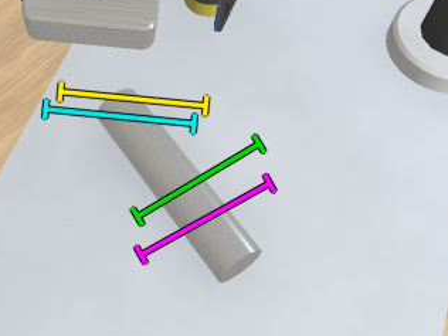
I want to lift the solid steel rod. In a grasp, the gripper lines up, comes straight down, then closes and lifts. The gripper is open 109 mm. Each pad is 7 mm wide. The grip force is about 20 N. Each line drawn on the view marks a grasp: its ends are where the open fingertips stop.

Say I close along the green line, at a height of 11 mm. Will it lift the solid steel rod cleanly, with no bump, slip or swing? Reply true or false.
true
